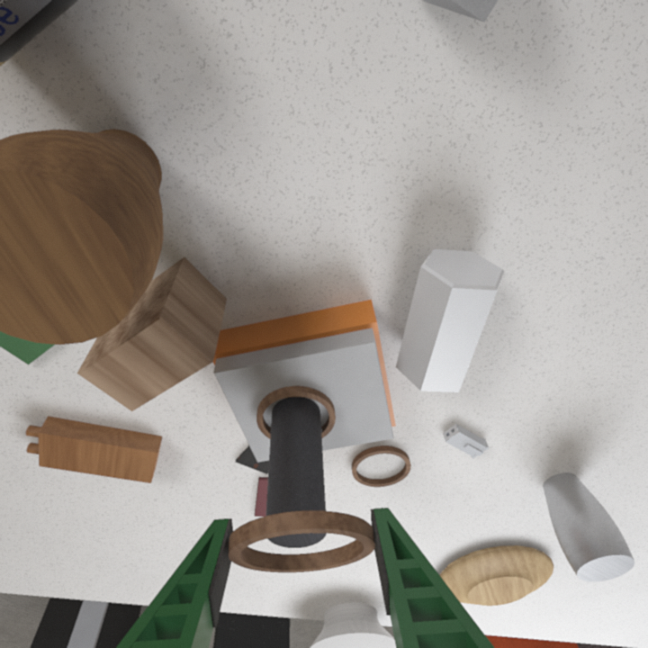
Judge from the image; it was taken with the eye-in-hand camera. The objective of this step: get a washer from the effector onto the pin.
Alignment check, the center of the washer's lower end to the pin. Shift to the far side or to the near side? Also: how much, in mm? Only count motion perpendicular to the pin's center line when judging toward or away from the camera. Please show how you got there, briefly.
Leading end at (301, 536), pin at (296, 532)
Gap along the axis ≈ 29.7 mm
Pushed straight on, it lands at (301, 447)
Its miss has a component of 83.6 px to the near side
Scale that way ≈ 1.61 px/mm
Offset = 83.6 / 1.61 = 51.9 mm
Final answer: 51.9 mm to the far side

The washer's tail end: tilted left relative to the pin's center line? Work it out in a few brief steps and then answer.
Leading end at (301, 536)
10 mm back along its center line: (303, 576)
If it were straight, that would be at (302, 573)
The difference has a component of 1.1 px right
At about 3.87 px/mm, that's 1.1 / 3.87 = 0.3 mm
Its tail end leans asin(0.3 / 10) = 2° that way, so its leading end points left
Final answer: no

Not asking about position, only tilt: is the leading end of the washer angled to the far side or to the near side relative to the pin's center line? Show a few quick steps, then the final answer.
Leading end at (301, 536)
10 mm back along its center line: (303, 576)
If it were straight, that would be at (302, 573)
The difference has a component of 3.7 px to the far side
At about 1.84 px/mm, that's 3.7 / 1.84 = 2.0 mm
Its tail end leans asin(2.0 / 10) = 12° that way, so its leading end points to the near side
Final answer: near side

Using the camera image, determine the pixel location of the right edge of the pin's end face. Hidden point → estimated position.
(327, 531)

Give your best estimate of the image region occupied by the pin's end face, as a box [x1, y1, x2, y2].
[265, 515, 327, 548]

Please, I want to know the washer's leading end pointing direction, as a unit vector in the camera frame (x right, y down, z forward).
[-0.07, -0.74, 0.67]

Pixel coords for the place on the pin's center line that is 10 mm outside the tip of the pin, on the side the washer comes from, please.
(296, 558)

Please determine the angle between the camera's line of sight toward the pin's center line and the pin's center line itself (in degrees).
61
